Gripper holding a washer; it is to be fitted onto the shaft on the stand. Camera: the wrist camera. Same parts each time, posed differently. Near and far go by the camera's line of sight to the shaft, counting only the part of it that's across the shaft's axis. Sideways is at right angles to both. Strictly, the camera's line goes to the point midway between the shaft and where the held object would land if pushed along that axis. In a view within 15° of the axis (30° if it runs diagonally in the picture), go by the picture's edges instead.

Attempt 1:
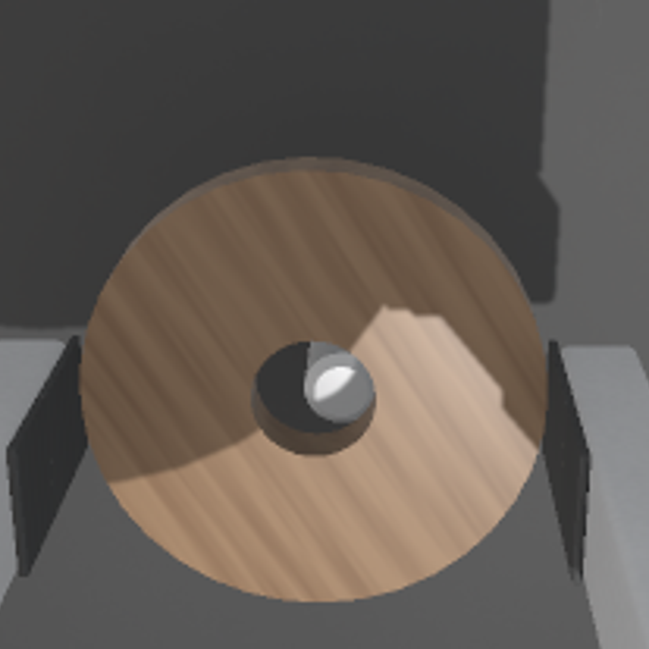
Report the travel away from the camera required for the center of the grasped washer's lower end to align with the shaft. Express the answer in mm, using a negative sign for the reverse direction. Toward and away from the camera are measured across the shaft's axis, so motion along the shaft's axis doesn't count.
+3
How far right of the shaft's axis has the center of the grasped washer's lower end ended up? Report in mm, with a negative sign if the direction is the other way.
-3
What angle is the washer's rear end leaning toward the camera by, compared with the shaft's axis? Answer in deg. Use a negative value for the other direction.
+0.5
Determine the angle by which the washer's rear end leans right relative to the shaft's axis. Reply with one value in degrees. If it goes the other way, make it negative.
0.0
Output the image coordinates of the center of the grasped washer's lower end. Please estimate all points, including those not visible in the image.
(316, 378)
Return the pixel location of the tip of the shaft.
(341, 392)
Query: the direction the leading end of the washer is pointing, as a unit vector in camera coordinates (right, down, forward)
[0.02, -0.38, 0.93]

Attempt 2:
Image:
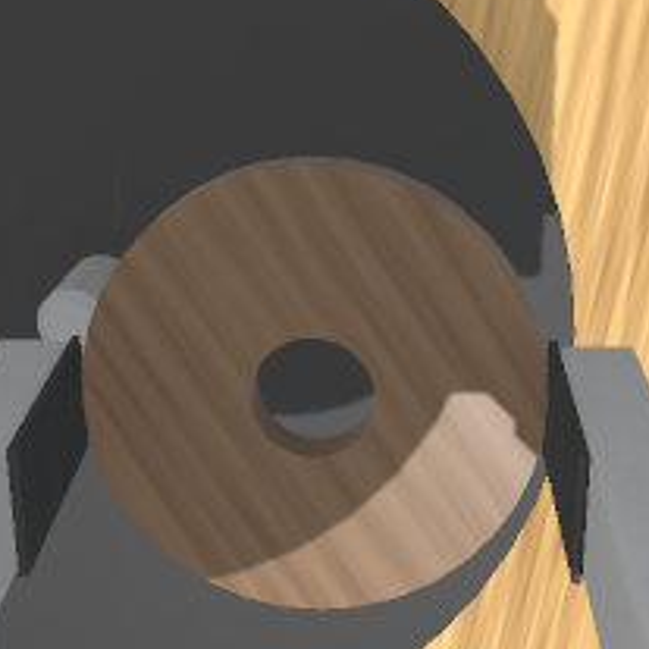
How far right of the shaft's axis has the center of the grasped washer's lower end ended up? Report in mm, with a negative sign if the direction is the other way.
+27
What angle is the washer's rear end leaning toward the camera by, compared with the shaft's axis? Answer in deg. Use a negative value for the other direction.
-1.2
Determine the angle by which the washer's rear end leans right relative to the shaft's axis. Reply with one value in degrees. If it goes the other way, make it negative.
-2.2
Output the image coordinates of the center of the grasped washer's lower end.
(317, 380)
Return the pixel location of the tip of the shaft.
(70, 326)
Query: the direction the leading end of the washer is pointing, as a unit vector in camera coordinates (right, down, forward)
[0.06, -0.31, 0.95]

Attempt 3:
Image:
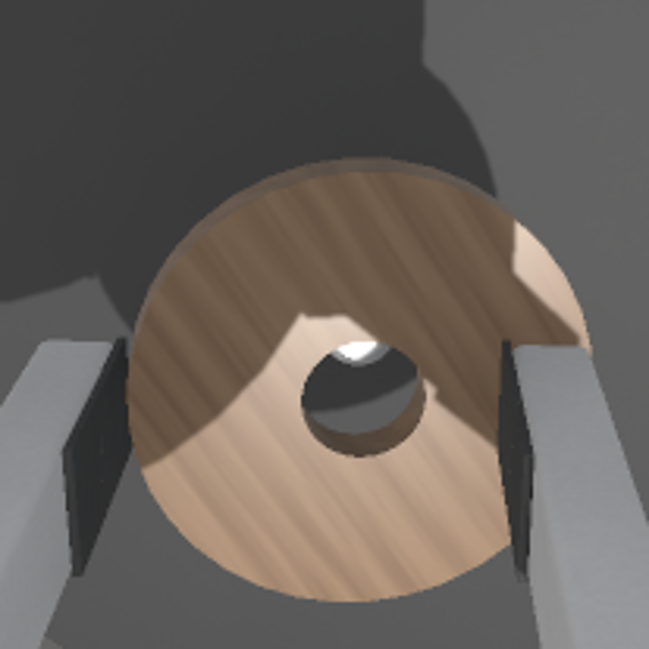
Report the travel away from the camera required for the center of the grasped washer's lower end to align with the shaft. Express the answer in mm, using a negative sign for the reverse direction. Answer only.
-1
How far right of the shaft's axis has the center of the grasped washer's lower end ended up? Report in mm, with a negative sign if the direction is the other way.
-1
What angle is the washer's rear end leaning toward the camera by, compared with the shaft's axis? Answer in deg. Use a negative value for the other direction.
-0.6
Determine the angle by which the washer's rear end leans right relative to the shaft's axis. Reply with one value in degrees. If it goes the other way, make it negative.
+5.0
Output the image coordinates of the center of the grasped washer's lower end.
(357, 378)
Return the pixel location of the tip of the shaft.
(359, 335)
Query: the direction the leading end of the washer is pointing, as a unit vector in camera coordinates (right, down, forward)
[-0.12, -0.39, 0.91]

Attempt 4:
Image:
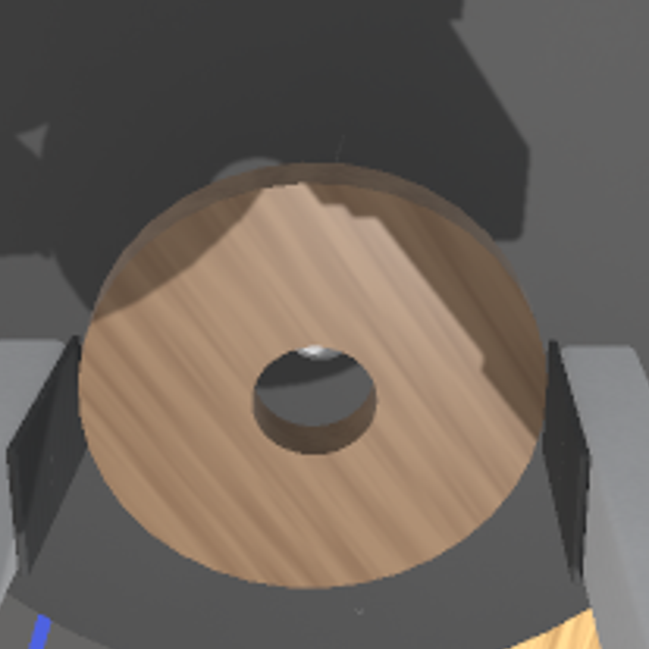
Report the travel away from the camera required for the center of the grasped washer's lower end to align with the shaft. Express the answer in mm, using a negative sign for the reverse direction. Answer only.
0
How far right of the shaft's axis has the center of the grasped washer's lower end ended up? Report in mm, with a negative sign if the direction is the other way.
-1
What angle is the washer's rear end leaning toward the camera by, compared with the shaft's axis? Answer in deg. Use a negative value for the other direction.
-0.3
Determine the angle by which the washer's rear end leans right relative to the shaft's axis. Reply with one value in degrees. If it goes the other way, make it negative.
+0.1
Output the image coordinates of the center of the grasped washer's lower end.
(313, 374)
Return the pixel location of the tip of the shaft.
(321, 331)
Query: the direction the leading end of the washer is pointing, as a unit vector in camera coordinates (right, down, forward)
[-0.05, -0.50, 0.87]

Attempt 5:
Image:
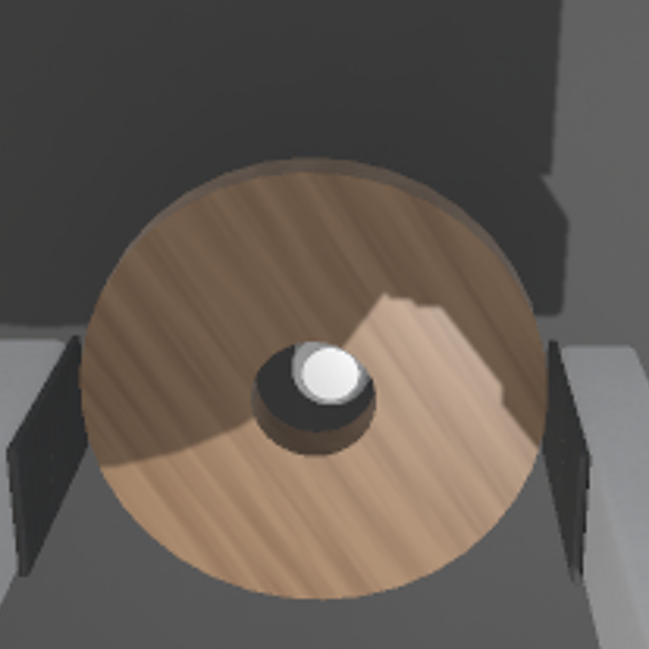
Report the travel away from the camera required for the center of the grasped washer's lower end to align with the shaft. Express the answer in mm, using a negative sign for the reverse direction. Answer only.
0
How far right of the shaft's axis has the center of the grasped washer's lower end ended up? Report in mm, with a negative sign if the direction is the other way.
-1
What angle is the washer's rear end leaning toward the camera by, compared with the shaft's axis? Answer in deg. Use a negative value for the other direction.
0.0
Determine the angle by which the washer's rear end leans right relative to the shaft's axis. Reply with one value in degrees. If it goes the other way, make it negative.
+0.1
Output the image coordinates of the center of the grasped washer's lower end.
(316, 377)
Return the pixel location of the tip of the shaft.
(330, 374)
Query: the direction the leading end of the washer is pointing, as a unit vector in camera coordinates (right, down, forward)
[0.02, -0.40, 0.91]

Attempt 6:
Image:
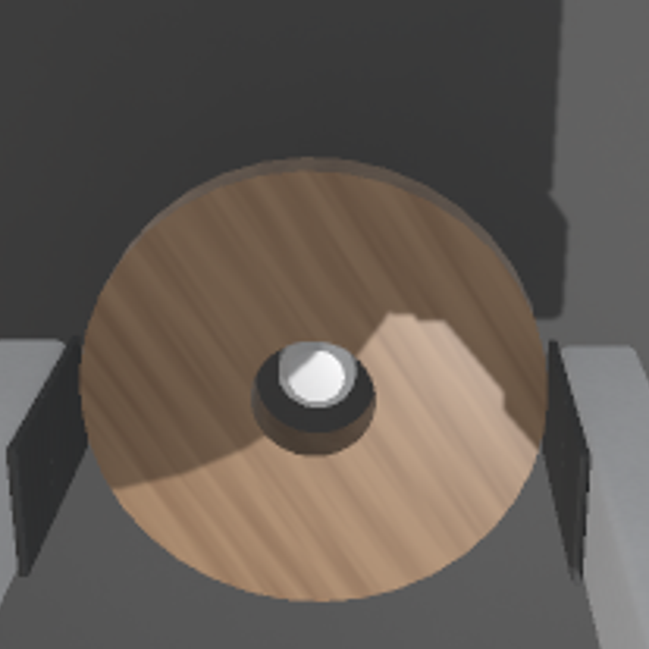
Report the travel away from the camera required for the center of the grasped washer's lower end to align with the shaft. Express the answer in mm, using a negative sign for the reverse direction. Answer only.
0
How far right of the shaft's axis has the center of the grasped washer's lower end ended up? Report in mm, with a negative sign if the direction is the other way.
0
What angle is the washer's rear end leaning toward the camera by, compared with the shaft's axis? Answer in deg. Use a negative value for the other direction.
0.0
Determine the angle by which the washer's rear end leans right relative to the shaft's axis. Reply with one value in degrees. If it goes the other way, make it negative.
0.0
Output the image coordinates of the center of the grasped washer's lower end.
(316, 378)
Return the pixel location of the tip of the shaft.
(316, 376)
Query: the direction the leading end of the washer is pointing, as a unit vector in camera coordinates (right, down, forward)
[0.02, -0.39, 0.92]

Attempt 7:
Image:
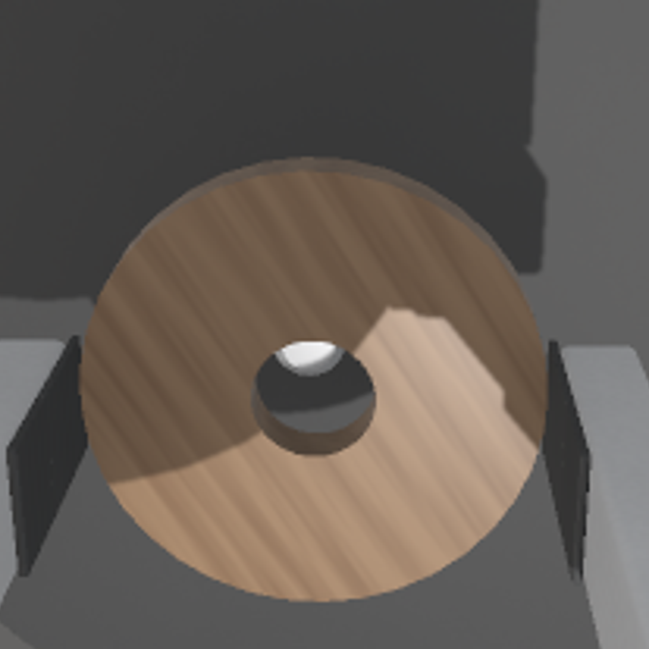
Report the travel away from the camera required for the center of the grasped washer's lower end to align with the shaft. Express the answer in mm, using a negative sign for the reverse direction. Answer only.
+1
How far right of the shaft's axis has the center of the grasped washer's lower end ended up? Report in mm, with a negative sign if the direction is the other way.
+1
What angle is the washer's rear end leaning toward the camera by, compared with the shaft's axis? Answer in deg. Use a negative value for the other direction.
+0.1
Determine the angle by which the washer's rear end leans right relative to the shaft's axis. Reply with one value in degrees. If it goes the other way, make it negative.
0.0
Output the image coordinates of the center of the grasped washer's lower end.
(316, 378)
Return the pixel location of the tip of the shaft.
(308, 345)
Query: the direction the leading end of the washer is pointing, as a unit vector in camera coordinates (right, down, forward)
[0.02, -0.39, 0.92]

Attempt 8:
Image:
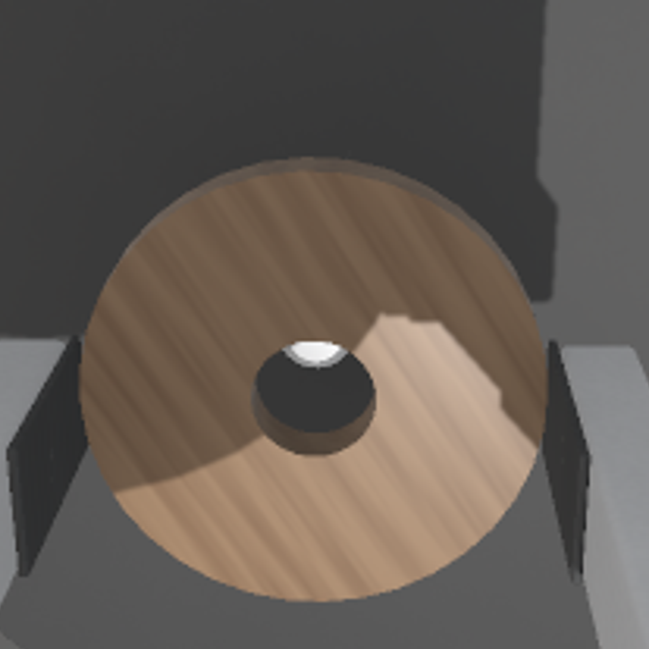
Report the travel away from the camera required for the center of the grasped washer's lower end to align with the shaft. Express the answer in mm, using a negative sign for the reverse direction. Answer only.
-3
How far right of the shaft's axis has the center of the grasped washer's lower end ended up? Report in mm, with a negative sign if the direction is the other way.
+1
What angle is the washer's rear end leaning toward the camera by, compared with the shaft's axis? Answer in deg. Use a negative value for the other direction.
0.0
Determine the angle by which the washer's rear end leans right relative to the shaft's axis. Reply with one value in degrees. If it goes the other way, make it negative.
+0.4
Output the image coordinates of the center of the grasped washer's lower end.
(315, 378)
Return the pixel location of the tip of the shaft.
(315, 336)
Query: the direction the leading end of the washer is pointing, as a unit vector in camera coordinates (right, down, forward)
[0.01, -0.39, 0.92]
